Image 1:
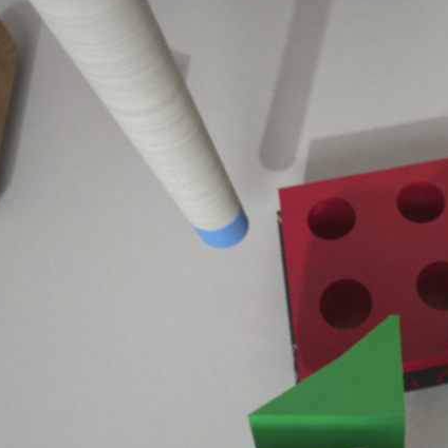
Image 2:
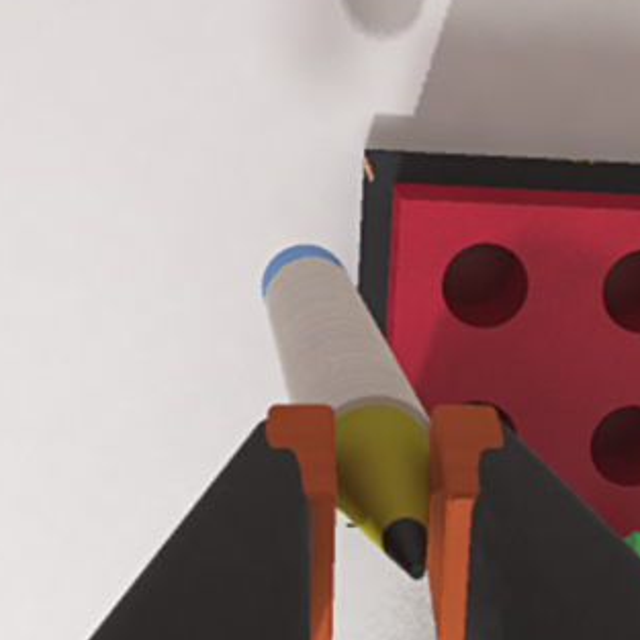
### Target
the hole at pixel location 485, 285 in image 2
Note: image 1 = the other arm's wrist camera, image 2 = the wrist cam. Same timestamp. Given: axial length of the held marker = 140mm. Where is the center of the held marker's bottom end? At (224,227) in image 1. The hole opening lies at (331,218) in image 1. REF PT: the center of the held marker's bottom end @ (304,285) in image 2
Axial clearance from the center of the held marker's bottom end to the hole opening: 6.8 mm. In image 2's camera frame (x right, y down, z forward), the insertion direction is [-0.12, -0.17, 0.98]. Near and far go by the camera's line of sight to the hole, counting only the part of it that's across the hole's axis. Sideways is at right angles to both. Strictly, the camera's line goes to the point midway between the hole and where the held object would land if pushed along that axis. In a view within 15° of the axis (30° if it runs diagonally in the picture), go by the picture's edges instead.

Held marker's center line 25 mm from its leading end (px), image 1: (201,187)
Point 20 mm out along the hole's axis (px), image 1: (322,187)
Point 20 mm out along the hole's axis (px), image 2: (497,306)
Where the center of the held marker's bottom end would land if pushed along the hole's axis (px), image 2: (304,278)
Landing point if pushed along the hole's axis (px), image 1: (231,236)
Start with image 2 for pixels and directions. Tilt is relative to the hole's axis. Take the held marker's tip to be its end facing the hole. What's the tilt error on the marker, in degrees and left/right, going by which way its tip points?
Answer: 5° left
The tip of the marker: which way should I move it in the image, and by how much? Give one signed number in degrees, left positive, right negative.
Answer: -5°
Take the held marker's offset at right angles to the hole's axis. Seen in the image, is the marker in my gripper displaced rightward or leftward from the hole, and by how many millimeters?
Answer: Leftward, 36 mm
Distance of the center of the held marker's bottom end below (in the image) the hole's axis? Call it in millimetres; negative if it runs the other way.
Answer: -2
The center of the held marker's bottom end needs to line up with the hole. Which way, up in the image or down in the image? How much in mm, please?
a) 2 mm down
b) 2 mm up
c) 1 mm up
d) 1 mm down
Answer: a
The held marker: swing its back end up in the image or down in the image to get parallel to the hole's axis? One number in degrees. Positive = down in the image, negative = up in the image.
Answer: -1
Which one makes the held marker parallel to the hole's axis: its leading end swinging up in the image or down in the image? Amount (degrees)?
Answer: 1° down
